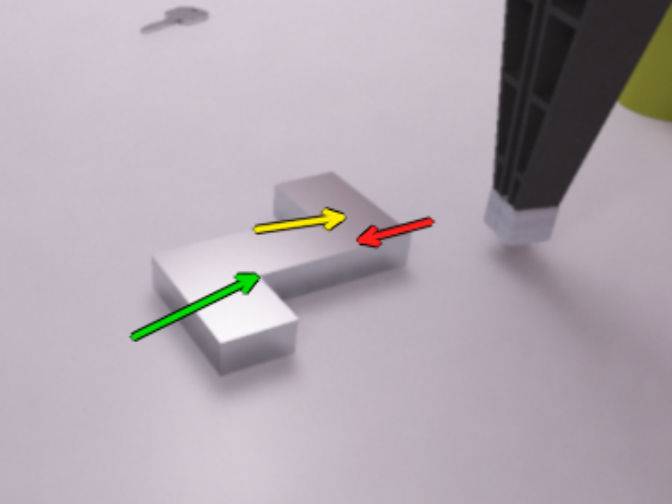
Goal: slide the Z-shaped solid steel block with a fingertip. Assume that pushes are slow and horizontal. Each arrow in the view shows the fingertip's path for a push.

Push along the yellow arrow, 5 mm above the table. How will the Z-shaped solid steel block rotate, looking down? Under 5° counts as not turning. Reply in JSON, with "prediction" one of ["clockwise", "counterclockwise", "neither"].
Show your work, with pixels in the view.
The push goes from (257, 229) to (341, 217).
In the view, it goes mostly right.
The center of mass is at (283, 260). Projected to the push's height, it's at (283, 265).
The push's line passes above the center of mass.
Pushing right, above the center of mass, turns it clockwise.
Answer: {"prediction": "clockwise"}
